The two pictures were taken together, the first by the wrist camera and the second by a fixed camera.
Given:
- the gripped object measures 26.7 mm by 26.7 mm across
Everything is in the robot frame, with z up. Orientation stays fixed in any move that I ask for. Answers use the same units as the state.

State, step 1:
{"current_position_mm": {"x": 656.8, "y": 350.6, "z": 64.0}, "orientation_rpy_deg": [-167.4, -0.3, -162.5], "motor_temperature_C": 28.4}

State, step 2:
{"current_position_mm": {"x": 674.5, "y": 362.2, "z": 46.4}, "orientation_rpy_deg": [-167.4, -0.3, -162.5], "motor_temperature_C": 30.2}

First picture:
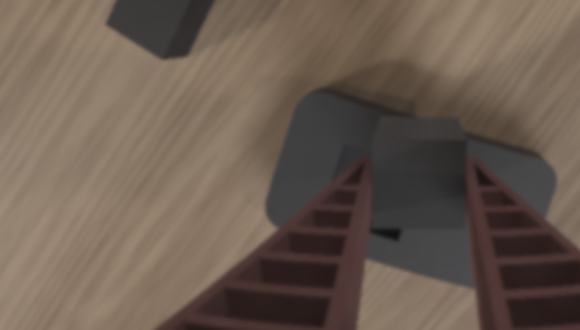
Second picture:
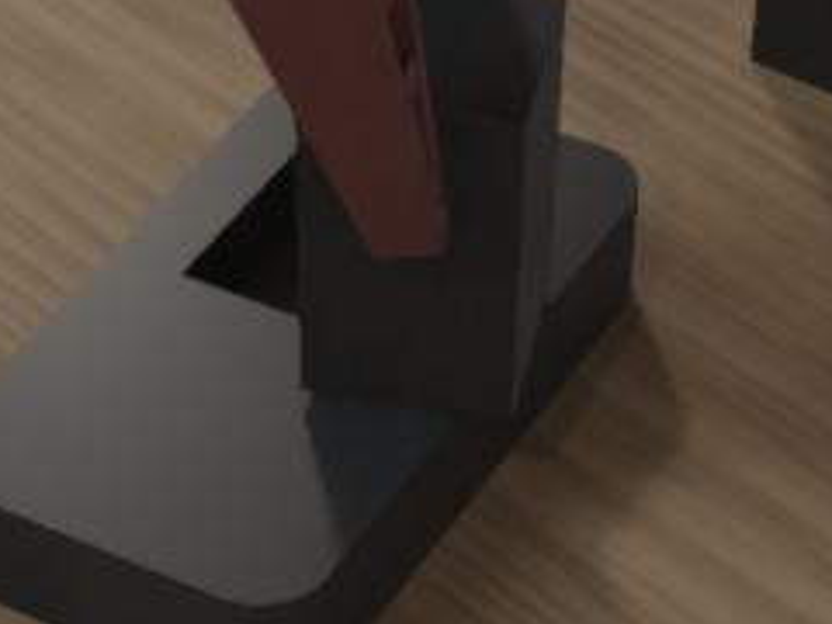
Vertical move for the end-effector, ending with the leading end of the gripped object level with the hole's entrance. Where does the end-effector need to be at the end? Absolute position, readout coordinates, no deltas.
{"x": 674.5, "y": 362.2, "z": 44.9}
